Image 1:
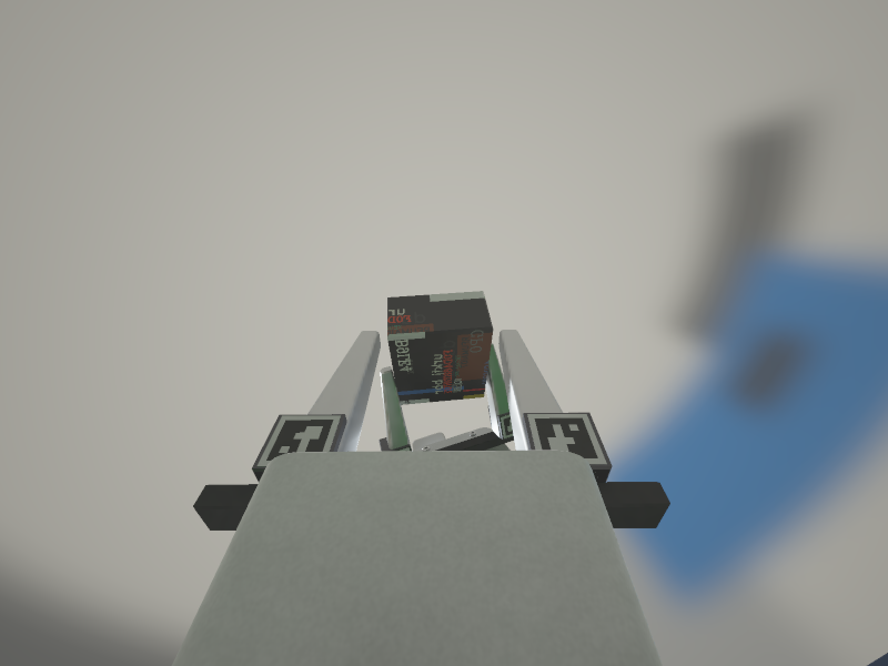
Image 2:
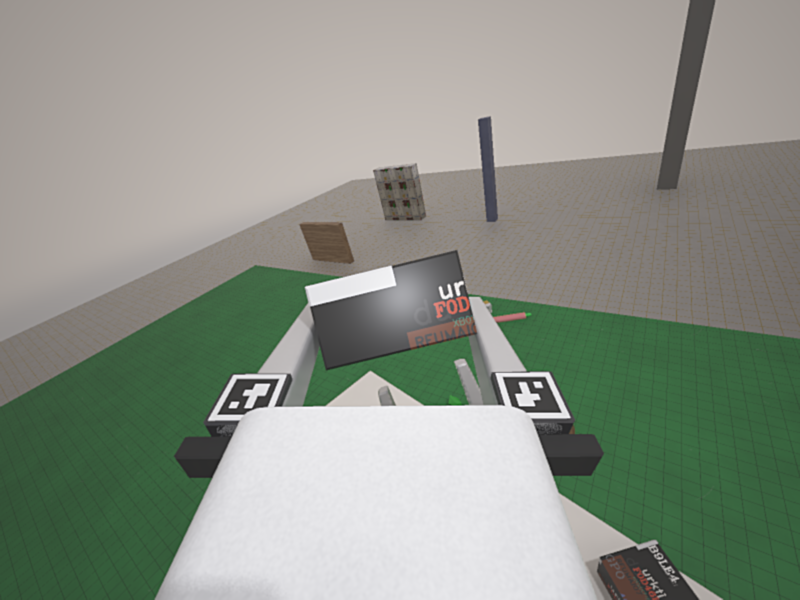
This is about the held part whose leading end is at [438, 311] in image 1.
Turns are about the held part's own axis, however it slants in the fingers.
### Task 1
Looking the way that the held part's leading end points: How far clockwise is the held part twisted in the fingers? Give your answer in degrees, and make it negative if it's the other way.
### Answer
-13.2
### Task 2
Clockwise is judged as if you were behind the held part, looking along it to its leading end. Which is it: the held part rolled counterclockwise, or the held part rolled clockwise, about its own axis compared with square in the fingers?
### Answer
counterclockwise
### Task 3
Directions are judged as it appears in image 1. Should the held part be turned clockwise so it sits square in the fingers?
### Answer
no
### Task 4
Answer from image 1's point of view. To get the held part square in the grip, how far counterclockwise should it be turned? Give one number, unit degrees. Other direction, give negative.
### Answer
13.2
